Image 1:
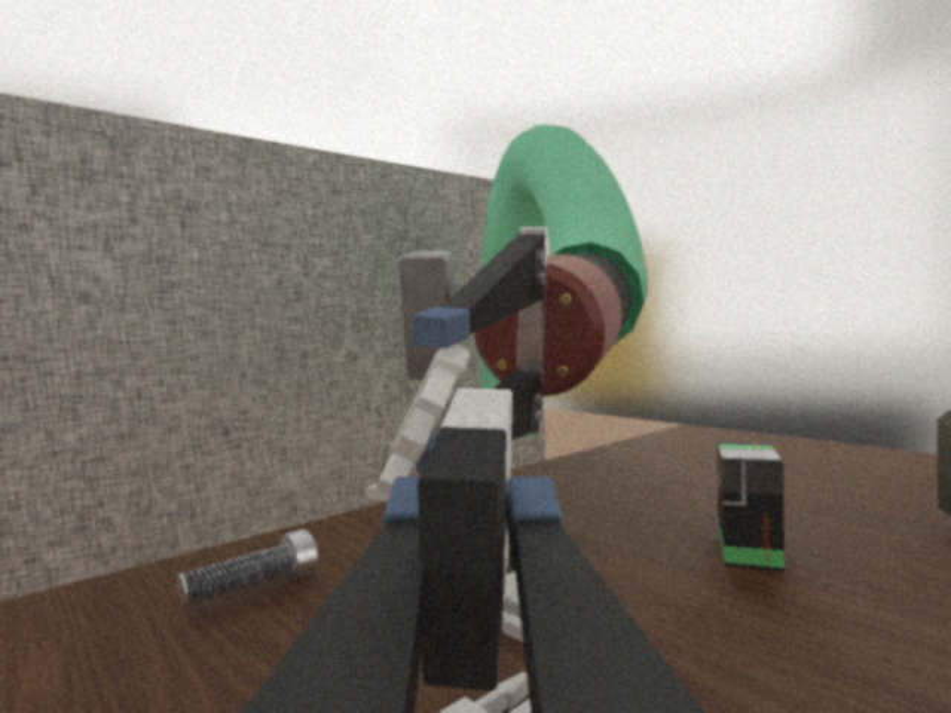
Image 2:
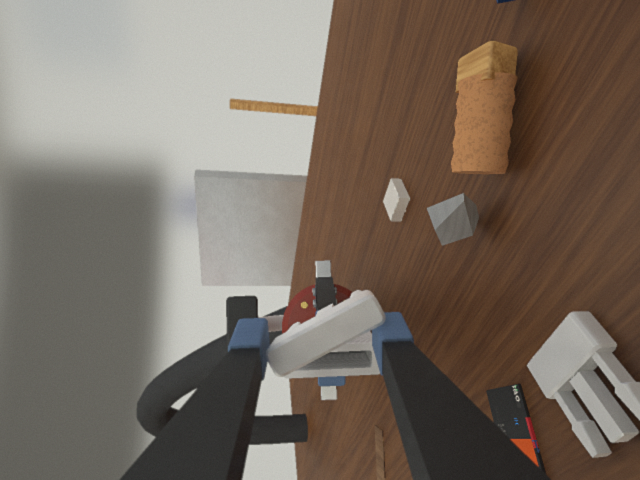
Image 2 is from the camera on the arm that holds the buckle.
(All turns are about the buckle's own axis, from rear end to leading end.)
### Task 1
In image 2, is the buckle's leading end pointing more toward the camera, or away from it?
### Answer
Away

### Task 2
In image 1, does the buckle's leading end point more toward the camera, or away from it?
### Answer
Toward

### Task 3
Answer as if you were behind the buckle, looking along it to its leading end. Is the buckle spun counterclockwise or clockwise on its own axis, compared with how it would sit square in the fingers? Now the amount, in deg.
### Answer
Counterclockwise, 26 degrees

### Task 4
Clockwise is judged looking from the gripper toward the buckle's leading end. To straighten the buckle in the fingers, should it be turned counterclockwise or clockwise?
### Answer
Clockwise

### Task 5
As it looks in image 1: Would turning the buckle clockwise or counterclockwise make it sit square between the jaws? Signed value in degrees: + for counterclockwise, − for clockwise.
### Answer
+26
